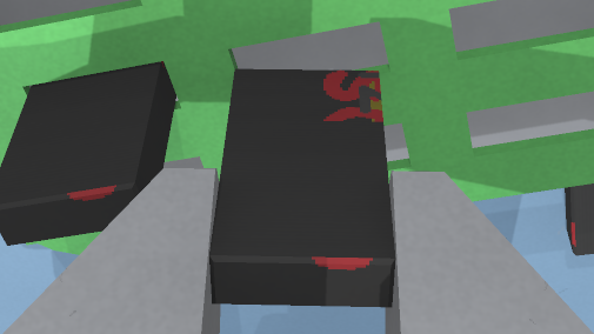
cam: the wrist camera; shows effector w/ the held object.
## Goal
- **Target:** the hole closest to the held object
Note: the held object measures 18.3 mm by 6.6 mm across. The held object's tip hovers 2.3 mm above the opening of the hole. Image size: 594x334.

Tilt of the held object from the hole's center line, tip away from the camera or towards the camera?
away
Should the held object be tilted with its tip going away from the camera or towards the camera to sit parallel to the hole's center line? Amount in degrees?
towards, 4.2°
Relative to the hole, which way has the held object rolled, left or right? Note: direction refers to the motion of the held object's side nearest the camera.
right
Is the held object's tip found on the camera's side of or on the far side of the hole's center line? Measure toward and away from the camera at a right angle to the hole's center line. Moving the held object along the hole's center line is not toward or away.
far side
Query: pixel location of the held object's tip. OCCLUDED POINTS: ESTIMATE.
(306,89)
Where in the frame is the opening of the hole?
(309,60)
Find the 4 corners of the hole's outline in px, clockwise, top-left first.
(228,49), (379,21), (390,72), (243,97)
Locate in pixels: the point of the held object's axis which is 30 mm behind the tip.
(302,245)
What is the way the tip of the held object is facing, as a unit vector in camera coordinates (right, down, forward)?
[0.03, -0.54, 0.84]
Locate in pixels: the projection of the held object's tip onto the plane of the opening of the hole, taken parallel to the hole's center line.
(306,78)
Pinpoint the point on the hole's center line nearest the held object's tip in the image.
(309,71)
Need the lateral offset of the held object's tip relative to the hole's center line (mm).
2.9 mm
